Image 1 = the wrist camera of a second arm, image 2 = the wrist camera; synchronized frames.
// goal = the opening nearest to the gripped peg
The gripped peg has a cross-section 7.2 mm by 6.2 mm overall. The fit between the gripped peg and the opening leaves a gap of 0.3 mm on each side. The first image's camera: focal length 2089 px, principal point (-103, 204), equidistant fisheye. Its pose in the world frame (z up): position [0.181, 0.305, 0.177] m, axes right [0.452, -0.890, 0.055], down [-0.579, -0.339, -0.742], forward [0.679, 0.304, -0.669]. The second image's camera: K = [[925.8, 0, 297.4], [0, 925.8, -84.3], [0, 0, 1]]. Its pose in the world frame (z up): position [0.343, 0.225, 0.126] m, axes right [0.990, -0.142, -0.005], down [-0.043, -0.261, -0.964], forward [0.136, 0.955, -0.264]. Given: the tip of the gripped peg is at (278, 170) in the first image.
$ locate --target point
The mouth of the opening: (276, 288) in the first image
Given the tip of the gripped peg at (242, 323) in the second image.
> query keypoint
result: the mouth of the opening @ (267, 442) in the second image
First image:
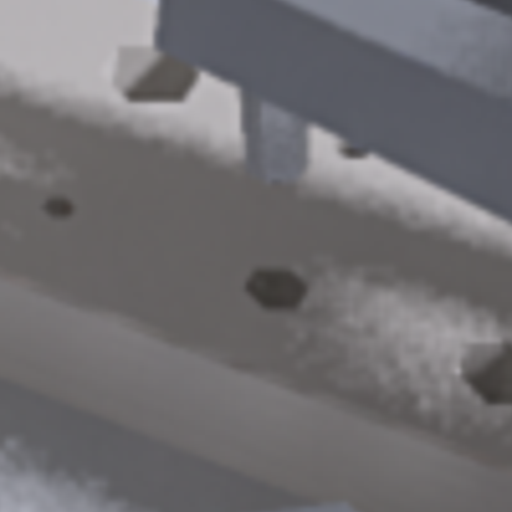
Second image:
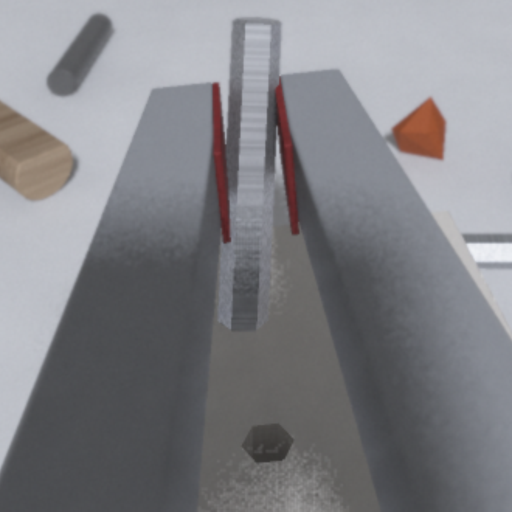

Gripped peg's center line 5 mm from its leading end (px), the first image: (275, 129)
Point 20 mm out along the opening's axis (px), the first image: (309, 154)
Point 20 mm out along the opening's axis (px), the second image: (265, 326)
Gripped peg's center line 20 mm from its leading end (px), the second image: (249, 182)
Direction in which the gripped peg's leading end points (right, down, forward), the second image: [-0.05, 1.00, -0.02]
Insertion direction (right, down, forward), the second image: [0.01, 0.96, 0.26]
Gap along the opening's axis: 18.9 mm
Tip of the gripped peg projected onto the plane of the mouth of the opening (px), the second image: (245, 432)
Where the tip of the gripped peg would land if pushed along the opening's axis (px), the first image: (248, 297)
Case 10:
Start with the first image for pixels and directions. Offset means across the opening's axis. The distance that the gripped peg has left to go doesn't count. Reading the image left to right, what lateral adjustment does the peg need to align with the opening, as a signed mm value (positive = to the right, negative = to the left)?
+2.8 mm
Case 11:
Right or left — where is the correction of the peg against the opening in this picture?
Right
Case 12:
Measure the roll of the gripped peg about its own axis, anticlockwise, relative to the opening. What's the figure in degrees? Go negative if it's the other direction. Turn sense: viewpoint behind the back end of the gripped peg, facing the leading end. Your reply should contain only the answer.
-3
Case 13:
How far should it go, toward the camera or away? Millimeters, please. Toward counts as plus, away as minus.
-2.6 mm
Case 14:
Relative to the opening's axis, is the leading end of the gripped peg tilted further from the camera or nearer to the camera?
Nearer
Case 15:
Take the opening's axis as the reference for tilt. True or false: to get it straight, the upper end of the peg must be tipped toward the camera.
True
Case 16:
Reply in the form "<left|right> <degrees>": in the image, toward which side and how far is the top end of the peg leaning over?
left 15
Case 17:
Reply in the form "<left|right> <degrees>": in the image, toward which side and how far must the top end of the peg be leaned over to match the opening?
right 15
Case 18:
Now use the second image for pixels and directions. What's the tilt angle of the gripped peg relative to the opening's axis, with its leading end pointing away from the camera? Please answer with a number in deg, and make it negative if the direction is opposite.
-16
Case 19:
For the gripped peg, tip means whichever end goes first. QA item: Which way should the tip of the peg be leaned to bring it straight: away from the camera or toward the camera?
The tip should be leaned 16° away from the camera.
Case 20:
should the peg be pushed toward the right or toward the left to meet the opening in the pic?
toward the right
